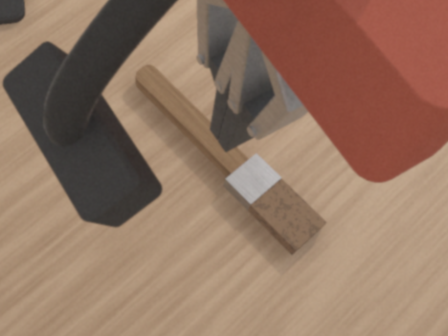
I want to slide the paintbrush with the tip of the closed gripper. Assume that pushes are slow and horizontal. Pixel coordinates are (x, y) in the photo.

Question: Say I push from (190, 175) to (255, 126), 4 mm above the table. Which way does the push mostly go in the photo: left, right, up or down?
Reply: right

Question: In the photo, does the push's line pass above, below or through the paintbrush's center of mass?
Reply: Above it

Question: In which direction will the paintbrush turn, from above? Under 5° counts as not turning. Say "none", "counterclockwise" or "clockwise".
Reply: clockwise
